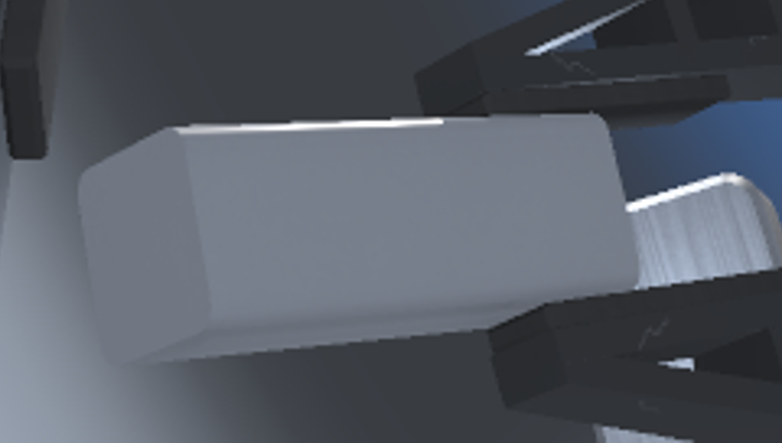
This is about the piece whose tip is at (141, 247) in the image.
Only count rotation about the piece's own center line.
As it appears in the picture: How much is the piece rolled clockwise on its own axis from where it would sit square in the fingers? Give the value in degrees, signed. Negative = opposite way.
3
